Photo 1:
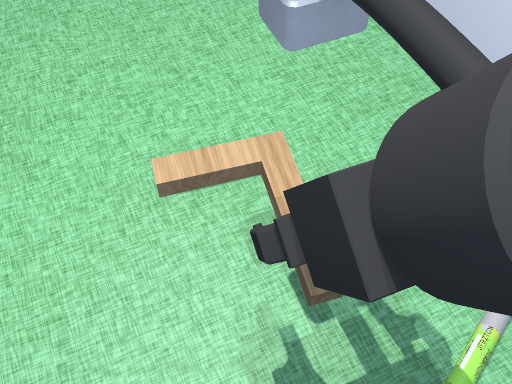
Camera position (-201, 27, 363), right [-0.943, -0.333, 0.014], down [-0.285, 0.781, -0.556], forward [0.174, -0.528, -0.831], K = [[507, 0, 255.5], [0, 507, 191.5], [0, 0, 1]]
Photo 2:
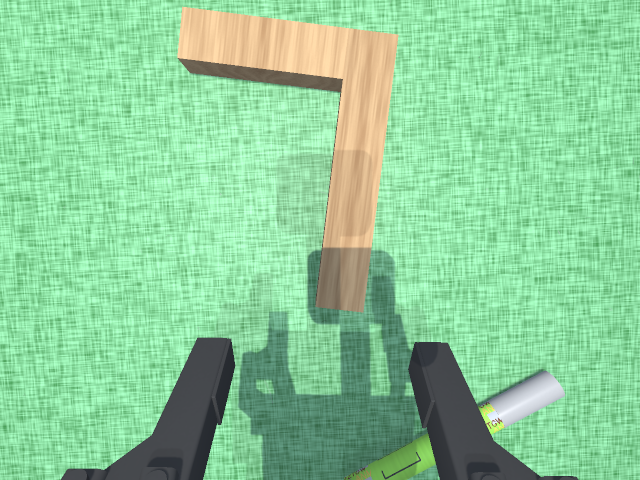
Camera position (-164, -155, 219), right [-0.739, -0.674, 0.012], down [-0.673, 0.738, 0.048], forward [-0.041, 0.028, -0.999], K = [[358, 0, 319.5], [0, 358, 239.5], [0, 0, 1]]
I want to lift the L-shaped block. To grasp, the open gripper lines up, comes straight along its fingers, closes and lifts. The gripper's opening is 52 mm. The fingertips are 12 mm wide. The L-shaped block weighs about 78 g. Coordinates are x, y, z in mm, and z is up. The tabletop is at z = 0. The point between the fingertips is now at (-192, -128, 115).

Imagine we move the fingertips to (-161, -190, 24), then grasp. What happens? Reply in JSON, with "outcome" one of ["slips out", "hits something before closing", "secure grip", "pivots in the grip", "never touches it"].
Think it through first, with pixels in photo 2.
Open fingertips: (306, 169) and (402, 171)
Their height above the table: 24 mm
Way in: clear.
Between the pads: nothing. They close 2 mm short of it.
Answer: {"outcome": "never touches it"}
